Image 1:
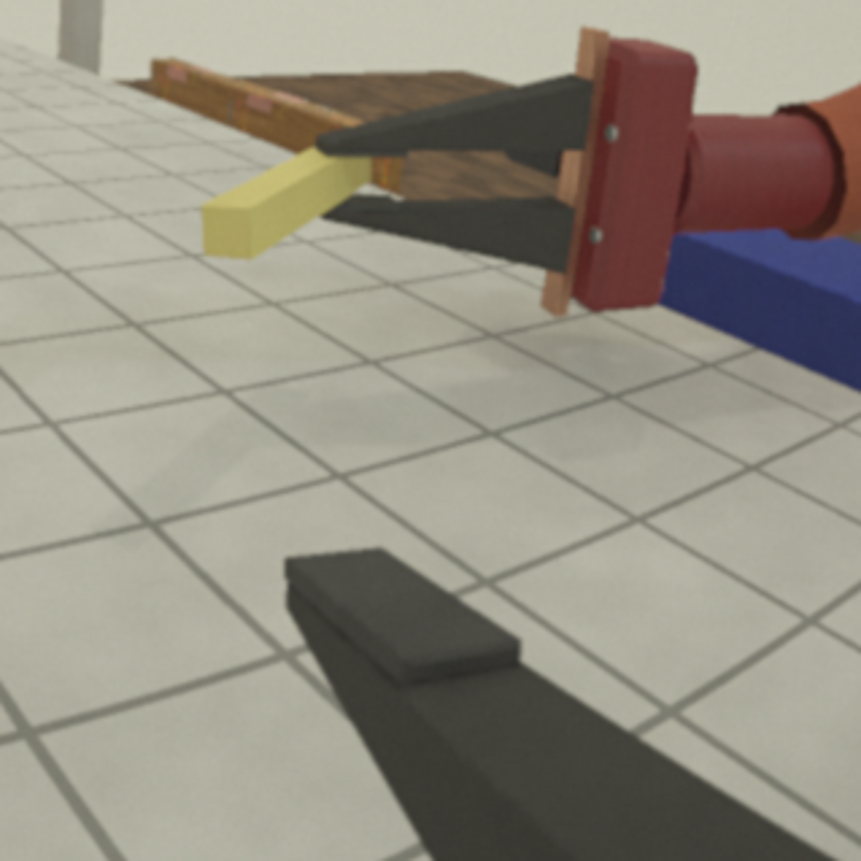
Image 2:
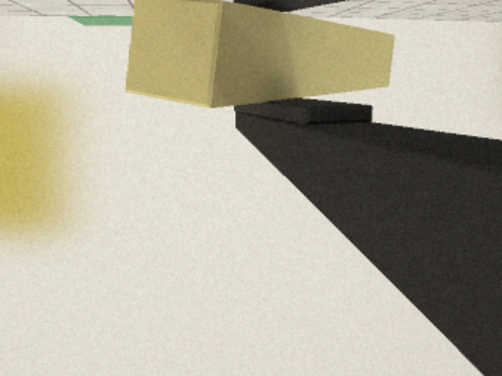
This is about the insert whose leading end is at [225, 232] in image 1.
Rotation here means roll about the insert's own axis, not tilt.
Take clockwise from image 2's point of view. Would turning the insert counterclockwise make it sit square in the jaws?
yes
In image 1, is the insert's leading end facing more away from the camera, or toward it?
toward
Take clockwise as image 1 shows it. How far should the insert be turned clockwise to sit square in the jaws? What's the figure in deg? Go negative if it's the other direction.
7
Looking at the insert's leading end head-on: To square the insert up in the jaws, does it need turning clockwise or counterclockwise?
clockwise
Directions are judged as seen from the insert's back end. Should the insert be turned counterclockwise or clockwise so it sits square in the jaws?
counterclockwise
